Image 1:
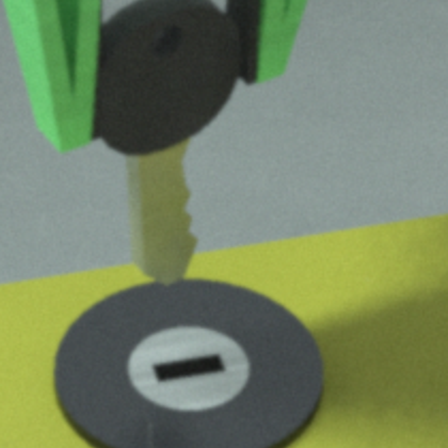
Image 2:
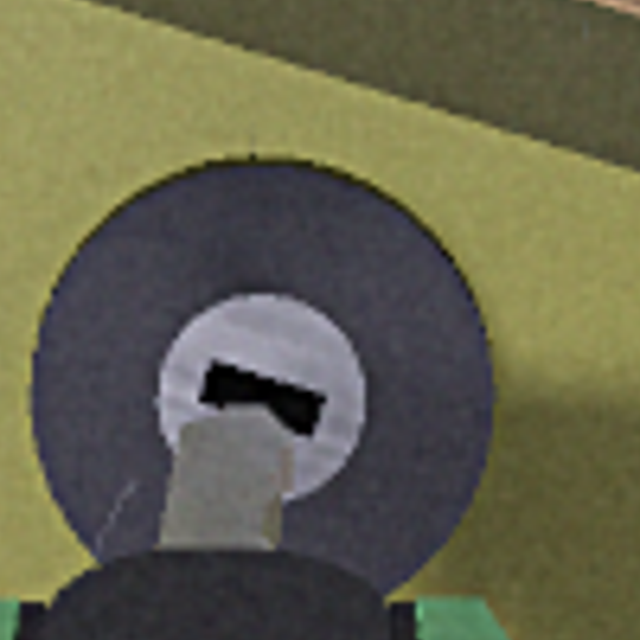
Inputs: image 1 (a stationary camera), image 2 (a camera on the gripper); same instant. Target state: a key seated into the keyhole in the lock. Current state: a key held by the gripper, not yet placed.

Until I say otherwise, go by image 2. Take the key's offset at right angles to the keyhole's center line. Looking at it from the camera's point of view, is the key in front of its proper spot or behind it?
front

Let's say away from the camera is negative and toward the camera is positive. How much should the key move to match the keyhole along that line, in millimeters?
-3.2 mm

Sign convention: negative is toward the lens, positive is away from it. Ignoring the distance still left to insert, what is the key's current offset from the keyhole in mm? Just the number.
-3.2

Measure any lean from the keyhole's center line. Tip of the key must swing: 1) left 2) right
1

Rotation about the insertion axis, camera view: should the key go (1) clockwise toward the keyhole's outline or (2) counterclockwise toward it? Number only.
1

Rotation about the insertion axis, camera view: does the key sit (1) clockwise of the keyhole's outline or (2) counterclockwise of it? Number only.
2

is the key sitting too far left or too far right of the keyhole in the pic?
too far left

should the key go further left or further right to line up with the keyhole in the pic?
further right
